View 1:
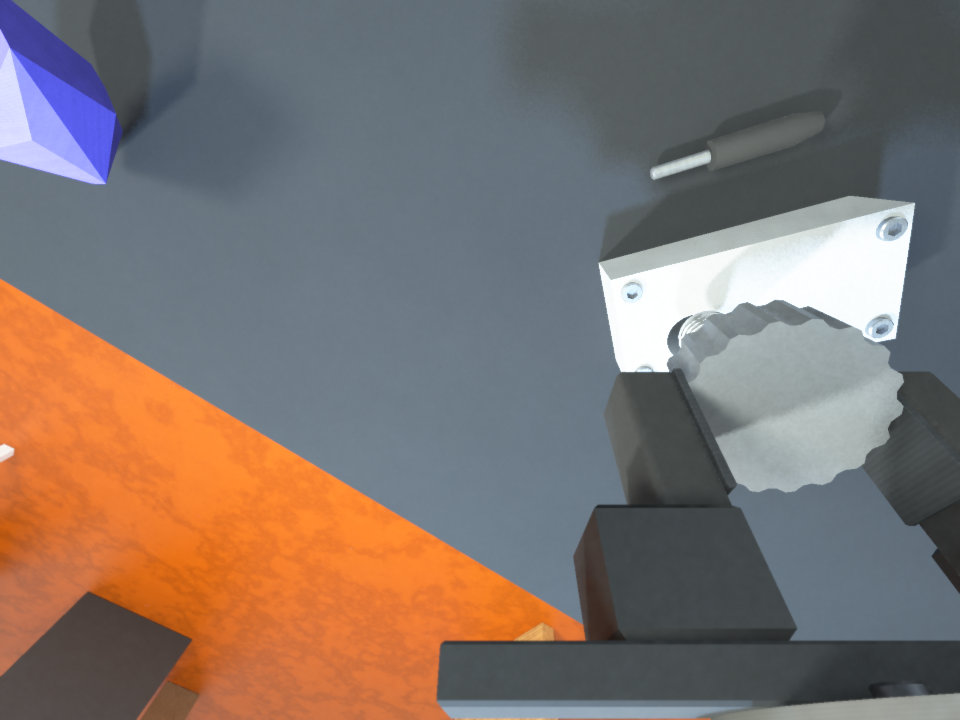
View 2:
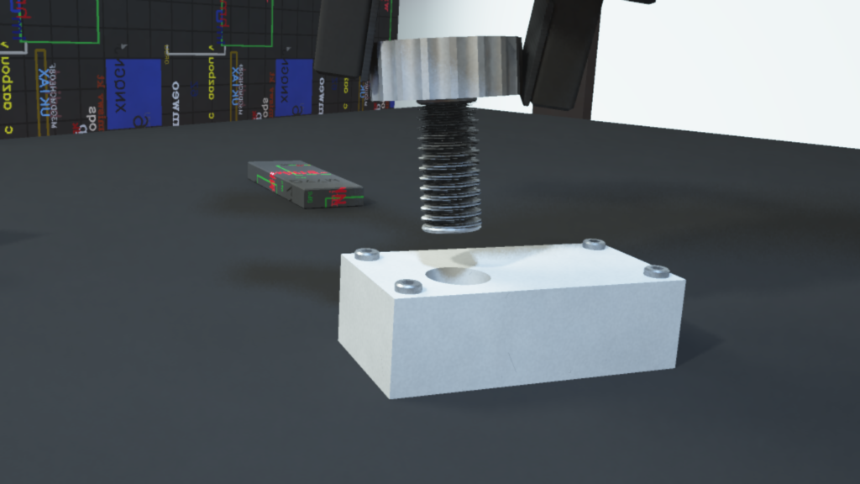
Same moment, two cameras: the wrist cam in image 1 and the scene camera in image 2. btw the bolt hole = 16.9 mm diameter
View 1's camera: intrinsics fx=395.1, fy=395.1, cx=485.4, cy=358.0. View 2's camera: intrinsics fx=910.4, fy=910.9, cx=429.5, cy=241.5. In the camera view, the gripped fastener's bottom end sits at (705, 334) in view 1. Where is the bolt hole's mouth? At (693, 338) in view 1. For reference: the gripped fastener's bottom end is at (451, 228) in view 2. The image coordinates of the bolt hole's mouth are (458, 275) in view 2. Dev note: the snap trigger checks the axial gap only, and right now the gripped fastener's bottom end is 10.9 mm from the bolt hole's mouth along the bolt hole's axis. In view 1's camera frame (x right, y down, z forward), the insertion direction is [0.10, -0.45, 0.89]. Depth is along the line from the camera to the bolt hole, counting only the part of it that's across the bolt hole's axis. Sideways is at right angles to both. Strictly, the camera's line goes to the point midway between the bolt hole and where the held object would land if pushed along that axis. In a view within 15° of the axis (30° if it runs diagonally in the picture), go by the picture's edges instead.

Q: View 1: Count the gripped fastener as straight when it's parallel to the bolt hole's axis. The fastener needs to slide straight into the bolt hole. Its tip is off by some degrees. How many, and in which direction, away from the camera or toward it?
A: 6 degrees, away from the camera.

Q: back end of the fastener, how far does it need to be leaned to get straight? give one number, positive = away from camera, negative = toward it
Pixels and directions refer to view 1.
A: +6°

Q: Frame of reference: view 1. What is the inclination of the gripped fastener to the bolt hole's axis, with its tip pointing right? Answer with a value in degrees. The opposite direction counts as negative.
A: +1

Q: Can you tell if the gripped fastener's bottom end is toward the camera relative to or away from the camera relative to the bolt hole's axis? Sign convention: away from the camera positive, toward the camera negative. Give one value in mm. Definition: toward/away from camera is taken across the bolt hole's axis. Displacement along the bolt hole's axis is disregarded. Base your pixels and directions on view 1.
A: -5.0
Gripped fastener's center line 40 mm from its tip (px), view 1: (765, 395)
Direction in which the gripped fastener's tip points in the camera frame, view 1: [0.19, -0.38, 0.91]
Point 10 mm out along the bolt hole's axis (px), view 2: (460, 237)
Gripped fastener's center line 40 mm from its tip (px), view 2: (445, 71)
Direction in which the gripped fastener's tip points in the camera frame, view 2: [0.04, 0.98, 0.17]
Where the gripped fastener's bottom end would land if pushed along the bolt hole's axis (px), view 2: (449, 269)
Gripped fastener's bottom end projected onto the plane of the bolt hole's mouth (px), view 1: (692, 321)
